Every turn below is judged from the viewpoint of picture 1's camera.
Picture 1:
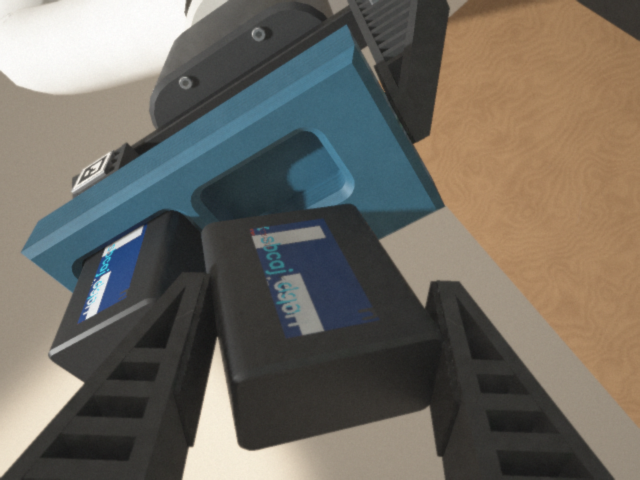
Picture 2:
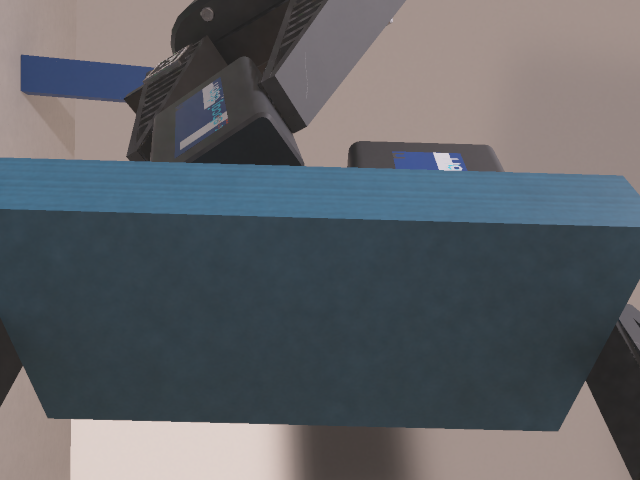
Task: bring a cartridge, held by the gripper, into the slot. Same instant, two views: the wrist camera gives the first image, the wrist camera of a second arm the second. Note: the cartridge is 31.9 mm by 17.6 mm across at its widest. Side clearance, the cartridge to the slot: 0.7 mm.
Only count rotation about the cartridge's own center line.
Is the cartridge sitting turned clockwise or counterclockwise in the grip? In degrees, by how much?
Counterclockwise, 1°
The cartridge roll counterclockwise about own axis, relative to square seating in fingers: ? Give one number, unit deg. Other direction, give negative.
+1
